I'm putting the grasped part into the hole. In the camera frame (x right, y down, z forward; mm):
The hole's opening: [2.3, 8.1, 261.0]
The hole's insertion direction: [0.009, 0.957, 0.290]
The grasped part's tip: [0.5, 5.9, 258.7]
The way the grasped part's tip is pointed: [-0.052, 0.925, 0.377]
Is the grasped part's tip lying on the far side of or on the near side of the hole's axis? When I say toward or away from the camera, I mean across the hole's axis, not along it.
Near side
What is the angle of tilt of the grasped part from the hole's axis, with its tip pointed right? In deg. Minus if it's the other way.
-4
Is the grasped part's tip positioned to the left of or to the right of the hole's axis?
Left
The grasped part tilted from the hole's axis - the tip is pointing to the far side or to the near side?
Far side
